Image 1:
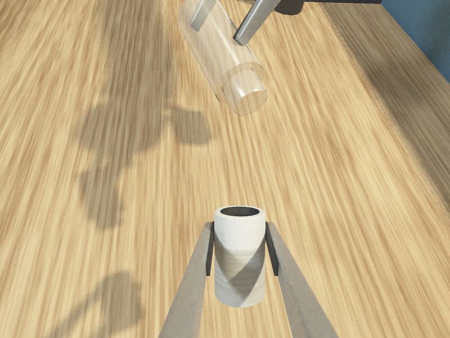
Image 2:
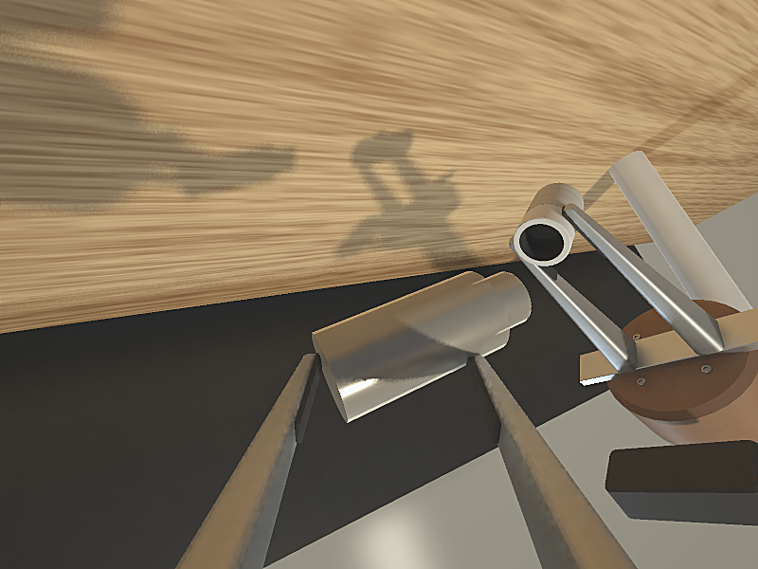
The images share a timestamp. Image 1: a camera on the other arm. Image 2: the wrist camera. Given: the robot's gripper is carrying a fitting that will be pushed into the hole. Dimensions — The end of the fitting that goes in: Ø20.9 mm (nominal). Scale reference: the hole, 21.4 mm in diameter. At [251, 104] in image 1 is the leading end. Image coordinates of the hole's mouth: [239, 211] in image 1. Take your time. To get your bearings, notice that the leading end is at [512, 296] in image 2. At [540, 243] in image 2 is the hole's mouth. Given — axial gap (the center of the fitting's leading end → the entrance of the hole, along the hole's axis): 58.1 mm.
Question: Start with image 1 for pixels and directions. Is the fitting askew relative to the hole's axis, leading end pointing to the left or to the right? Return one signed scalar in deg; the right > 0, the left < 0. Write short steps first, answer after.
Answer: Leading end at [251, 104]
50 mm back along its center line: [215, 43]
If it were straight, that would be at [251, 9]
The difference has a component of 37.6 px to the left
At about 1.72 px/mm, that's 37.6 / 1.72 = 21.9 mm
Its back end leans asin(21.9 / 50) = 26° that way, so its leading end points to the right
Answer: 26
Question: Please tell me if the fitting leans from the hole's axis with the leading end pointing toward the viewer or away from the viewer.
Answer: Toward
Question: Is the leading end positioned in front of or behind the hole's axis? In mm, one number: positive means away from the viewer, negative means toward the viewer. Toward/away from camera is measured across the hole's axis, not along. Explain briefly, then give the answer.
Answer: Image 1: leading end at [251, 104], hole at [239, 211]
Image 2: leading end at [512, 296], hole at [540, 243]
Let g be the gap along the axis, d the offset away from image 1's camera, and s the offset to the right in image 1
s ≈ 6.0 mm
In image 1 it looks 58.0 mm out along the axis: 0.97 g + 0.25 d - 0.01 s = 58.0
In image 2 it looks -1.7 mm across the axis (right is positive): -0.78 d + 0.62 s = -1.7
Solving: g = 58.1 mm, d = 6.9 mm
Answer: 6.9
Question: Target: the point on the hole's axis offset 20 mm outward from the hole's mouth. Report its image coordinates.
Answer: [239, 174]
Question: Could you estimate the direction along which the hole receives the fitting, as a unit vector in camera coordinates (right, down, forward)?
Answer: [0.00, 1.00, 0.06]
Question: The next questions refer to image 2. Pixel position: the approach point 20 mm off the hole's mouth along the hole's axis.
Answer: [531, 264]
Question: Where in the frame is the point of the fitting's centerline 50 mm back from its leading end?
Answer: [398, 346]
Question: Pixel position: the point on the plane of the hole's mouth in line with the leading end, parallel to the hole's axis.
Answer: [544, 227]
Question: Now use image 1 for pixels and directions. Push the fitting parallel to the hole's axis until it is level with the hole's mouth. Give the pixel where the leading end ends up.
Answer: [250, 208]
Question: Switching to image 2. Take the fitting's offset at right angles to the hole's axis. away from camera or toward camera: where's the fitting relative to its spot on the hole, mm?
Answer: toward camera, 9.0 mm
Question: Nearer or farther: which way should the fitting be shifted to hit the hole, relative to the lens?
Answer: Farther
